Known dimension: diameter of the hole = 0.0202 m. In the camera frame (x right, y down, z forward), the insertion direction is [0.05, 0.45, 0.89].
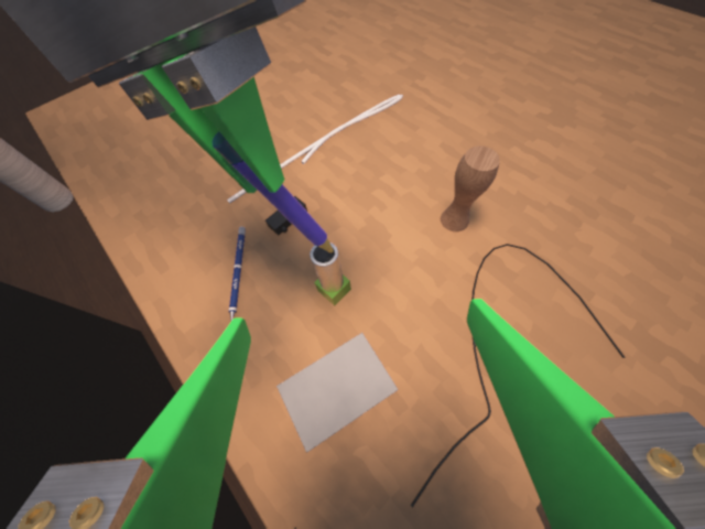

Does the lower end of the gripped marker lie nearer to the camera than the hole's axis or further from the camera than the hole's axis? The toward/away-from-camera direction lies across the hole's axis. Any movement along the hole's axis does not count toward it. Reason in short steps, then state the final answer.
Bottom at (334, 254), hole at (323, 253)
Gap along the axis ≈ 4.3 mm
Pushed straight in, it lands at (335, 256)
Its miss has a component of 6.0 px nearer to the camera
Scale that way ≈ 0.97 px/mm
Offset = 6.0 / 0.97 = 6.2 mm
Answer: nearer
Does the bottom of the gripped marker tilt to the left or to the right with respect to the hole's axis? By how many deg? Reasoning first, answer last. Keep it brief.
Bottom at (334, 254)
50 mm back along its center line: (306, 224)
If it were straight, that would be at (327, 221)
The difference has a component of 21.7 px to the left
At about 1.36 px/mm, that's 21.7 / 1.36 = 16.0 mm
Its rear end leans asin(16.0 / 50) = 19° that way, so its bottom points to the right
Answer: 19 deg right
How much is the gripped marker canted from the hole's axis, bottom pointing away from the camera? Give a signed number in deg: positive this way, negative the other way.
-5
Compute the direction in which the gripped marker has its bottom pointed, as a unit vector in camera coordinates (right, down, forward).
[0.38, 0.42, 0.82]
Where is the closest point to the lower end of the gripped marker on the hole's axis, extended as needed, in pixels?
(323, 251)
